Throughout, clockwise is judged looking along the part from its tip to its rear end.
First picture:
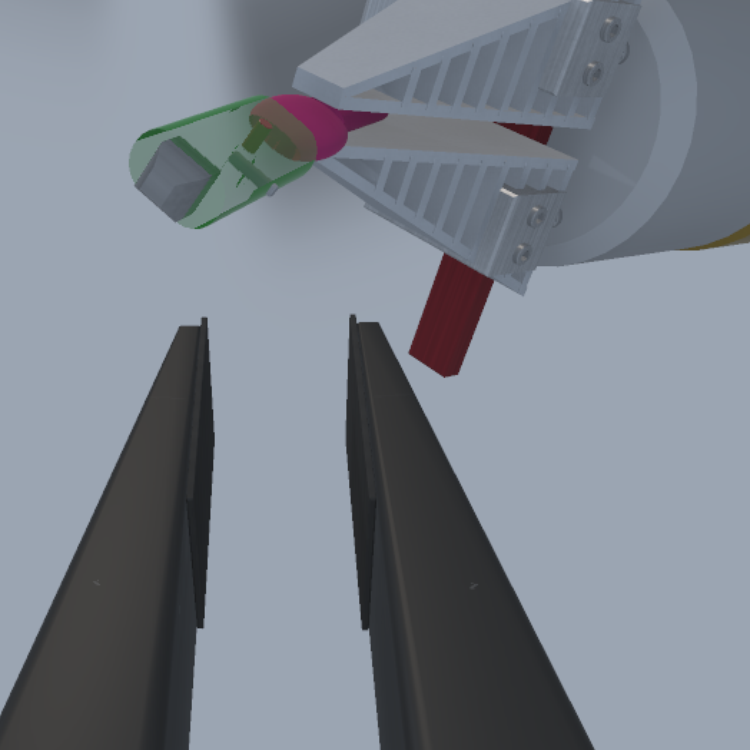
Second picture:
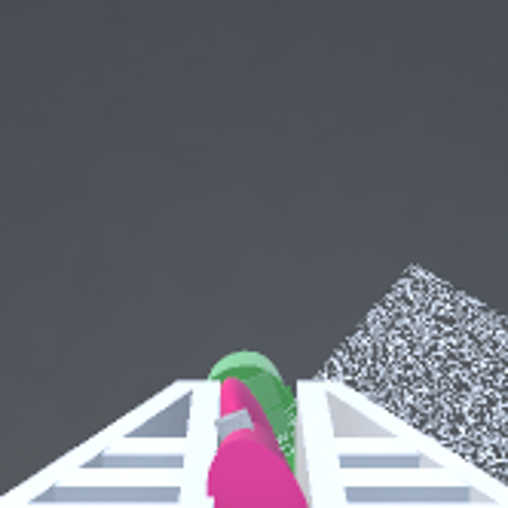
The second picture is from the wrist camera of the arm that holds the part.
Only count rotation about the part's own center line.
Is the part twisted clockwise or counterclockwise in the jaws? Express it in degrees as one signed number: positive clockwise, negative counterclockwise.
+21
